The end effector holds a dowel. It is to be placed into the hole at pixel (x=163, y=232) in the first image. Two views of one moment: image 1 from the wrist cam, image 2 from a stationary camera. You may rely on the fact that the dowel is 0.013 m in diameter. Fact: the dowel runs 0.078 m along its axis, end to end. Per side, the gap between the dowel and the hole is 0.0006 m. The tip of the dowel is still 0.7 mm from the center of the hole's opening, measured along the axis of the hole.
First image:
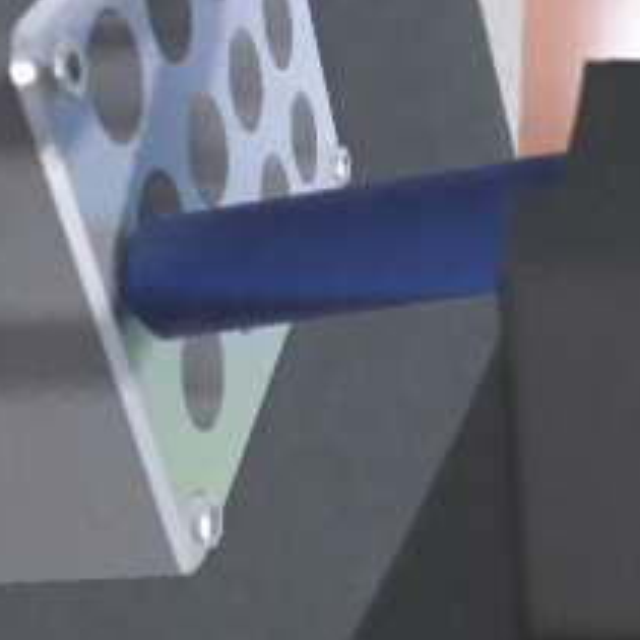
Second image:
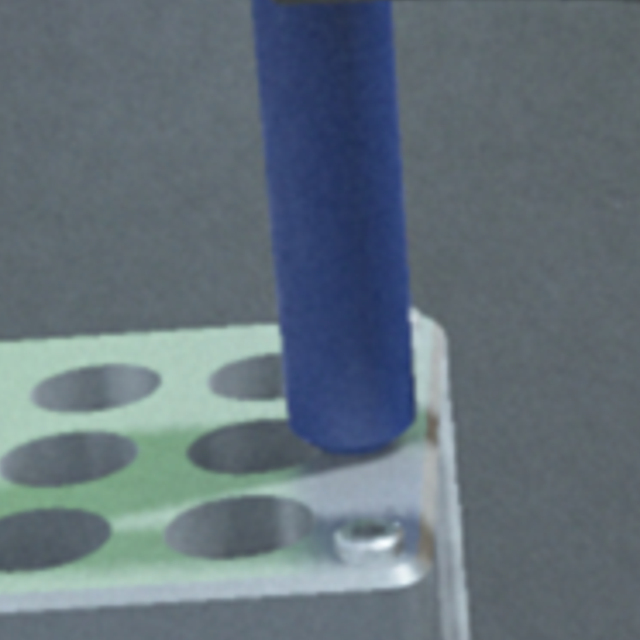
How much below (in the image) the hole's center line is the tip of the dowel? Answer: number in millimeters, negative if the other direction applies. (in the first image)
+5.1
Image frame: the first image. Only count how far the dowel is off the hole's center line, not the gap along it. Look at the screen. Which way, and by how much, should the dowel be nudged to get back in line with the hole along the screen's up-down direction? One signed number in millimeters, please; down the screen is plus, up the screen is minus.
-5.1 mm
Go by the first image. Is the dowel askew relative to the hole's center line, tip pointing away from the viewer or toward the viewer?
Away
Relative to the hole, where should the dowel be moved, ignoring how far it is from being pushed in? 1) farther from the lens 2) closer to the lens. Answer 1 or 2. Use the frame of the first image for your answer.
1
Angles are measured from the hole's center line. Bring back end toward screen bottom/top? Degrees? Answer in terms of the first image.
Toward screen bottom, 5°
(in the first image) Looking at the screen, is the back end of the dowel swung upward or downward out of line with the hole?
upward
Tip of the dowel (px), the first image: (142, 281)
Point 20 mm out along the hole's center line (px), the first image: (341, 221)
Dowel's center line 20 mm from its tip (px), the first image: (323, 253)
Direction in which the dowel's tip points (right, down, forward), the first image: [-0.97, 0.15, 0.16]
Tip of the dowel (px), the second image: (353, 433)
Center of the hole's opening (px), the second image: (257, 446)
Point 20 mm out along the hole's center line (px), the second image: (237, 255)
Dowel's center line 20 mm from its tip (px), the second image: (339, 250)
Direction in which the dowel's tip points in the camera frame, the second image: [0.05, 0.91, 0.42]
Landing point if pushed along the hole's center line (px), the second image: (354, 439)
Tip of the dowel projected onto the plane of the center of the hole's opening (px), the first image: (136, 282)
